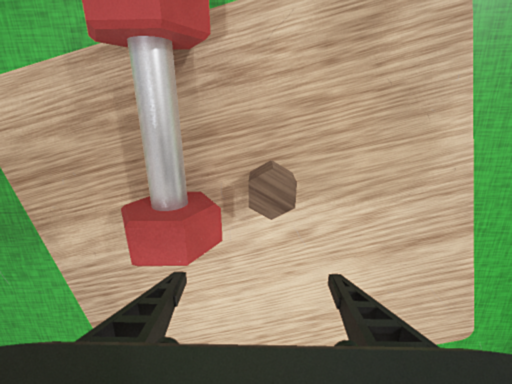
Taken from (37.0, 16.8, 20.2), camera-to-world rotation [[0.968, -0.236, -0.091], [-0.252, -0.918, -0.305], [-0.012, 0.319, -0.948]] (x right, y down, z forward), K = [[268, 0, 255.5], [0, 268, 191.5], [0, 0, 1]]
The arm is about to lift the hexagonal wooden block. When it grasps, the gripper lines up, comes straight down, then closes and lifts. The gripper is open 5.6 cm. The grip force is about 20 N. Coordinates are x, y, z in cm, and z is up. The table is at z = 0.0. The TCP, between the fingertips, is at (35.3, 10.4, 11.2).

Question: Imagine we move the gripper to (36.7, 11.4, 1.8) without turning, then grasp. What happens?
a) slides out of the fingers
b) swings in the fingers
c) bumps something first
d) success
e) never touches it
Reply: d

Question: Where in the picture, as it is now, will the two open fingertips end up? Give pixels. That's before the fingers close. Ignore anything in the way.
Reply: (234, 180) and (312, 181)
